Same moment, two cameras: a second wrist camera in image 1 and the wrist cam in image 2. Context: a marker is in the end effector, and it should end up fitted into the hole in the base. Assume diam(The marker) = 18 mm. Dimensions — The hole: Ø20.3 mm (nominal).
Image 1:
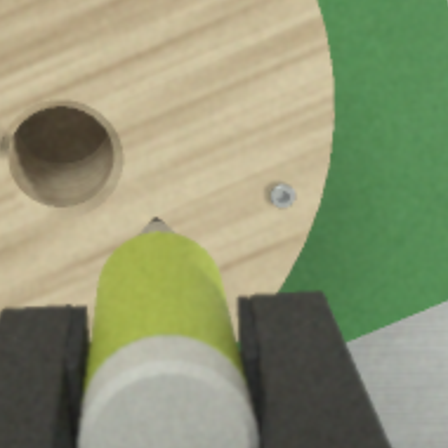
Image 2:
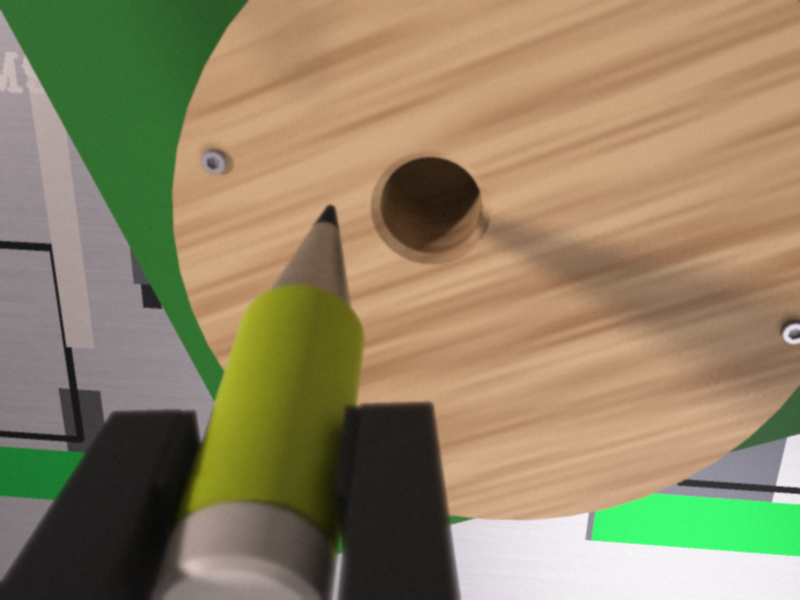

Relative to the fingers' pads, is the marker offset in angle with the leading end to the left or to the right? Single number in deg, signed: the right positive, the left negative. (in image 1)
-2

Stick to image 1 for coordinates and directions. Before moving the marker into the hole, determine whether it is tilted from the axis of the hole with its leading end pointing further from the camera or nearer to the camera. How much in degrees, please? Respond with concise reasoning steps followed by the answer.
If it were straight, the marker would be seen about 21° from end-on
It's seen about 14° from end-on
Its back end leans 21 - 14 = 7° nearer to the camera, so its leading end points further from the camera
=> Further, 7 deg

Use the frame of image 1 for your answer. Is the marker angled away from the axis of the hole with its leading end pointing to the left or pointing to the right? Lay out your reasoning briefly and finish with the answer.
Leading end at (156, 222)
50 mm back along its center line: (161, 315)
If it were straight, that would be at (179, 354)
The difference has a component of 16.0 px to the left
At about 7.41 px/mm, that's 16.0 / 7.41 = 2.2 mm
Its back end leans asin(2.2 / 50) = 3° that way, so its leading end points to the right
=> Right

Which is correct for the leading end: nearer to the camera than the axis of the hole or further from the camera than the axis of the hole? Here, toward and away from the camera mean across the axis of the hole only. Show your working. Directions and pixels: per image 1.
Image 1: leading end at (156, 222), hole at (61, 160)
Image 2: leading end at (330, 209), hole at (430, 209)
Let g be the gap along the axis, d the offset away from image 1's camera, and s the offset to the right in image 1
s ≈ 16.5 mm
In image 1 it looks 10.2 mm out along the axis: 0.3 g + 0.95 d - 0.12 s = 10.2
In image 2 it looks 3.0 mm out along the axis: 0.36 g - 0.92 d + 0.18 s = 3.0
Solving: g = 18.2 mm, d = 7.1 mm
=> Further
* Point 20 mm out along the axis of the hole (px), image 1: (59, 195)
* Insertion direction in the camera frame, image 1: [-0.07, -0.25, 0.97]
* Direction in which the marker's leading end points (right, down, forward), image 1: [-0.02, -0.14, 0.99]
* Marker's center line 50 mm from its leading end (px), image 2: (292, 378)
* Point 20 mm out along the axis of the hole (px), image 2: (423, 248)
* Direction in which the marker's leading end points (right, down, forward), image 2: [0.04, -0.54, 0.84]
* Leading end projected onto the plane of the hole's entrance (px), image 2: (345, 176)
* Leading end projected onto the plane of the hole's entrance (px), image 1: (149, 188)

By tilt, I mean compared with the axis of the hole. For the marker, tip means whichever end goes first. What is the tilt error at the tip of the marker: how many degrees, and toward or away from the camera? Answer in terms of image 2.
5° toward the camera

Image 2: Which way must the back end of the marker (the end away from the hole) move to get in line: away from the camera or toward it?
Toward it

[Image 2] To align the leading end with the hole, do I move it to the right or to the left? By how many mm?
Right, 17.9 mm

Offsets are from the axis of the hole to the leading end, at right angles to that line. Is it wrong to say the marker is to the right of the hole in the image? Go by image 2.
Yes
